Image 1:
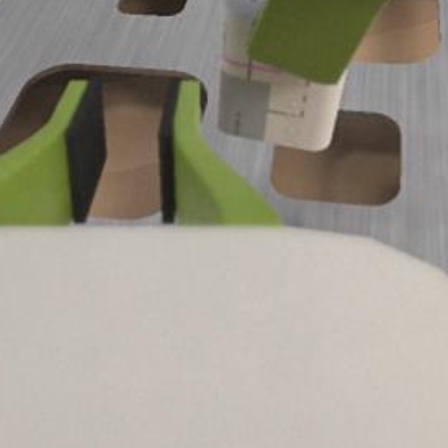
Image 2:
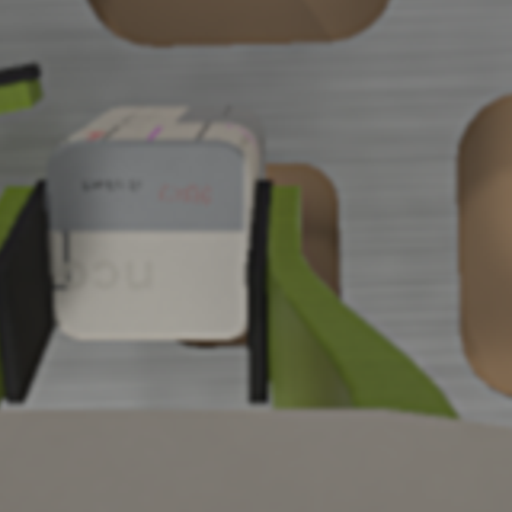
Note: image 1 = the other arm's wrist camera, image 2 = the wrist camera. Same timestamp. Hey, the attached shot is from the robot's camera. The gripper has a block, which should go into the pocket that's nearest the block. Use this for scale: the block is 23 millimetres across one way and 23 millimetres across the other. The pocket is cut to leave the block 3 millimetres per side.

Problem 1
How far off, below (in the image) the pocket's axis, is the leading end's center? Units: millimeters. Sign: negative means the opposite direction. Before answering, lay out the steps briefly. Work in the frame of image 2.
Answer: Leading end at (182, 189), pocket at (248, 255)
Gap along the axis ≈ 22.2 mm
Pushed straight in, it lands at (194, 181)
Its miss has a component of 74.5 px toward the top of the picture
Scale that way ≈ 6.35 px/mm
Offset = 74.5 / 6.35 = 11.7 mm
Answer: -11.7

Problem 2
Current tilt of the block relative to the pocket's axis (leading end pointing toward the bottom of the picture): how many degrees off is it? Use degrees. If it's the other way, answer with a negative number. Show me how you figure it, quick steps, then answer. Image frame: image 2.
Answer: Leading end at (182, 189)
30 mm back along its center line: (151, 240)
If it were straight, that would be at (158, 206)
The difference has a component of 34.3 px toward the bottom of the picture
At about 8.89 px/mm, that's 34.3 / 8.89 = 3.9 mm
Its tail end leans asin(3.9 / 30) = 7° that way, so its leading end points toward the top of the picture
Answer: -7

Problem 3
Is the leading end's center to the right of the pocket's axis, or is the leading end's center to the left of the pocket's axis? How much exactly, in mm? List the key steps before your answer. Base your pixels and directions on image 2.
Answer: Leading end at (182, 189), pocket at (248, 255)
Gap along the axis ≈ 22.2 mm
Pushed straight in, it lands at (194, 181)
Its miss has a component of 53.9 px to the left
Scale that way ≈ 6.38 px/mm
Offset = 53.9 / 6.38 = 8.4 mm
Answer: left, 8.4 mm

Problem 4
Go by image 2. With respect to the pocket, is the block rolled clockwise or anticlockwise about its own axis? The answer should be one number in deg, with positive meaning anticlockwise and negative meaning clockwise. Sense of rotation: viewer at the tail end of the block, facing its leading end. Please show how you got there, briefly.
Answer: Across its leading end, its midline runs from (103, 189) to (261, 190)
Matched to the pocket, that would run from (103, 191) to (261, 187)
So it's rolled about 2° clockwise
Answer: -2
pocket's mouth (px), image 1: (336, 153)
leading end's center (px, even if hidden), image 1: (278, 103)
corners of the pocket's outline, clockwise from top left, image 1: (281, 105), (401, 114), (400, 209), (265, 196)
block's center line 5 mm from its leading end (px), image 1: (281, 85)
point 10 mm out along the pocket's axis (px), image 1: (338, 122)
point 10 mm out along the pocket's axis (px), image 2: (246, 263)
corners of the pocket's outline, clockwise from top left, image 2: (153, 166), (338, 161), (343, 343), (159, 349)
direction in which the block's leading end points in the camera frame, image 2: [0.01, -0.17, 0.99]
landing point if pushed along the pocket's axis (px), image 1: (280, 175)
